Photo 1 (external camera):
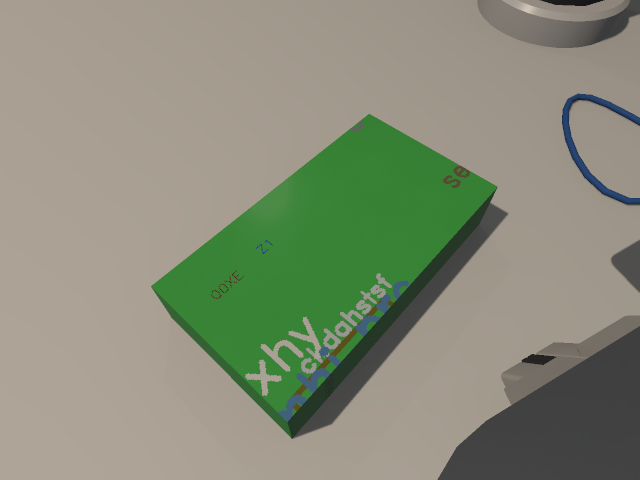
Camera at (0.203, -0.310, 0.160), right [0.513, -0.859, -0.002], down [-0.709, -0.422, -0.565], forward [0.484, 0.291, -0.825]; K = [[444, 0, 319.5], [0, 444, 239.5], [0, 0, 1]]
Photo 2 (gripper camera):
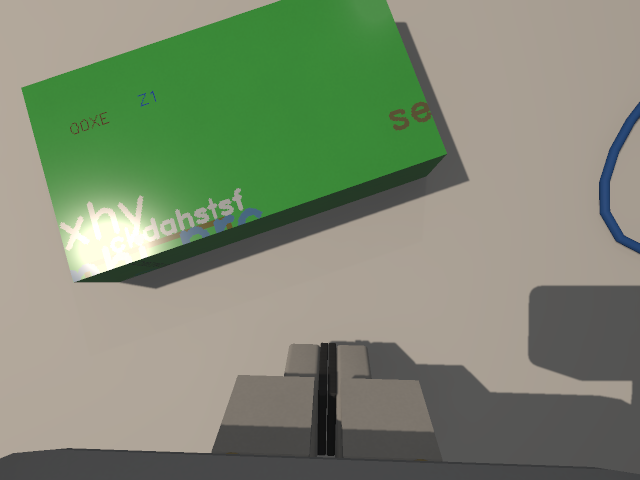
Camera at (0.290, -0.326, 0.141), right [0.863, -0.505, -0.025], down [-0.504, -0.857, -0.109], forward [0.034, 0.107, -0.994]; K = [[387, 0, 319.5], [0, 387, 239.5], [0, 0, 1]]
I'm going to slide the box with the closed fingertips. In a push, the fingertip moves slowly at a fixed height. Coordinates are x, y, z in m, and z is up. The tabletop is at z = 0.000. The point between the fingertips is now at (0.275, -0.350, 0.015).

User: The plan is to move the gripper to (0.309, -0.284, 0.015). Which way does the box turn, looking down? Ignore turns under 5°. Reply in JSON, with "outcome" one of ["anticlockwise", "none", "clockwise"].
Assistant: {"outcome": "anticlockwise"}
